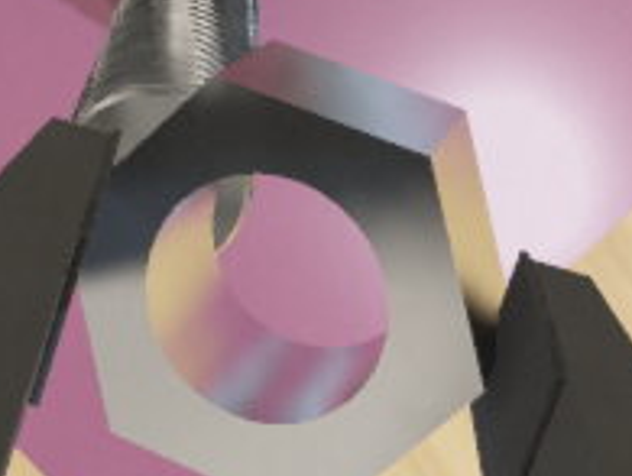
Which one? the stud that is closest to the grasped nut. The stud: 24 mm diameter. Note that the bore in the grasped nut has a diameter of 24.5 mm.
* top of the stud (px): (151, 185)
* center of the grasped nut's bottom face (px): (318, 236)
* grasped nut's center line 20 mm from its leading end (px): (265, 298)
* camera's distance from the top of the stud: 18.1 cm
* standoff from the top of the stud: 10.3 mm
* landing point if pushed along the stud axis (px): (315, 202)

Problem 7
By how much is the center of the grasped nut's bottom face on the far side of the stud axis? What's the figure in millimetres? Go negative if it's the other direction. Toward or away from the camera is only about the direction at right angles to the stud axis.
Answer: 0.5

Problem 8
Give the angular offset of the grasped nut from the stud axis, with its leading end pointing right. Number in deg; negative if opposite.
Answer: 17

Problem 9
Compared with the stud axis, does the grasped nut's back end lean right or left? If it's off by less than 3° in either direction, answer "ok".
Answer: left

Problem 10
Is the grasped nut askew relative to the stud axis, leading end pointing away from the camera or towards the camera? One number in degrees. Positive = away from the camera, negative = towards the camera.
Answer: 3
